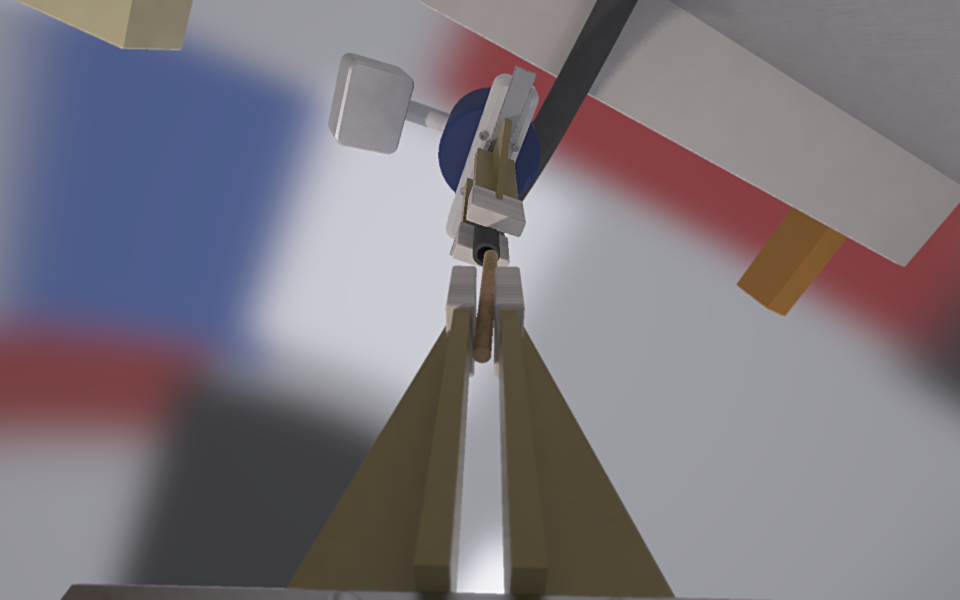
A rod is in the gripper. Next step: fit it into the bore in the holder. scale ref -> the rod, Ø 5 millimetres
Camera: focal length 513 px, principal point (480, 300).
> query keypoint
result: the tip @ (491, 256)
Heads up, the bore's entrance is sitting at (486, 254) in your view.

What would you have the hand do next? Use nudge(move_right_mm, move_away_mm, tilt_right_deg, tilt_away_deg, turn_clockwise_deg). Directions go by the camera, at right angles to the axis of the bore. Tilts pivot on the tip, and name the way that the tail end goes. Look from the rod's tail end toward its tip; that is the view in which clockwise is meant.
nudge(-1.8, 2.8, 2, 0, 0)
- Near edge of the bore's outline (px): (486, 246)
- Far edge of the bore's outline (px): (486, 262)
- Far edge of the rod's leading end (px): (490, 262)
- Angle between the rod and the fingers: 3.0°
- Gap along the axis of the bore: 7 mm
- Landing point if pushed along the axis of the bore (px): (491, 248)
